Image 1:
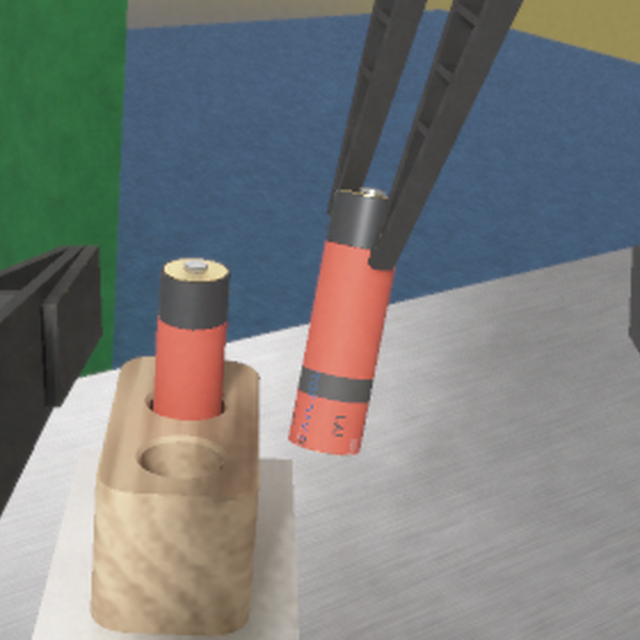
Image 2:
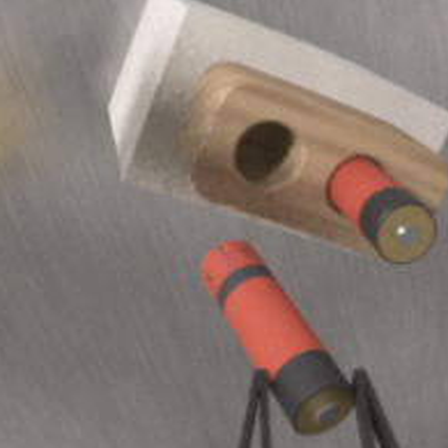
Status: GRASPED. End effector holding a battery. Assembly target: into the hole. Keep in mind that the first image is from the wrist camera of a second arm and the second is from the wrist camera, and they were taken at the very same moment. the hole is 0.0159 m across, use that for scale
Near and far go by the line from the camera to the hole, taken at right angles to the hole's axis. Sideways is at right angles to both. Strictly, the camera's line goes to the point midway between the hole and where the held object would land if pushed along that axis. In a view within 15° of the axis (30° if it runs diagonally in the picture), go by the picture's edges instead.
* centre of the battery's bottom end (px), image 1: (323, 446)
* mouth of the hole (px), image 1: (181, 456)
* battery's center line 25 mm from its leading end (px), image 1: (347, 320)
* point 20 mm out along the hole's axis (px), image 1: (187, 361)
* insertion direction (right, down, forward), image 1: [-0.09, 0.95, 0.28]
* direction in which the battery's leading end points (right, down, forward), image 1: [-0.19, 0.98, 0.00]
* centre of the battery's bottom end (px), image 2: (228, 264)
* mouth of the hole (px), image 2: (269, 155)
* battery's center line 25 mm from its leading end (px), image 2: (272, 330)
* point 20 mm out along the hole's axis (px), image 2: (291, 182)
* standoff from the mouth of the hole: 3.7 mm
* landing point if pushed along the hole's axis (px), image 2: (225, 258)
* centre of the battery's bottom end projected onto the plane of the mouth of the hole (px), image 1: (322, 463)

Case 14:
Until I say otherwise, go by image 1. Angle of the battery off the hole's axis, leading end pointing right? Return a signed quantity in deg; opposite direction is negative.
-6.7

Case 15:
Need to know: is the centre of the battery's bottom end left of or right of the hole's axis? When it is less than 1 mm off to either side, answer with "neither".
right

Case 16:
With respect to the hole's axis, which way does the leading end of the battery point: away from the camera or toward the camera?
toward

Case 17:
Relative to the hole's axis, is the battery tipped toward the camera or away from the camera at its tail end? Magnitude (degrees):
away, 16.1°

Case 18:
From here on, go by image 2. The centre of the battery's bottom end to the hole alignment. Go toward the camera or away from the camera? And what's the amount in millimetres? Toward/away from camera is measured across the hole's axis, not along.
toward, 16.9 mm

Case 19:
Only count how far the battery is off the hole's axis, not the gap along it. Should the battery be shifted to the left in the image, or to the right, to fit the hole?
It should be shifted to the right.

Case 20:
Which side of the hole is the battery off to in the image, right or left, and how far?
Left, 21.6 mm
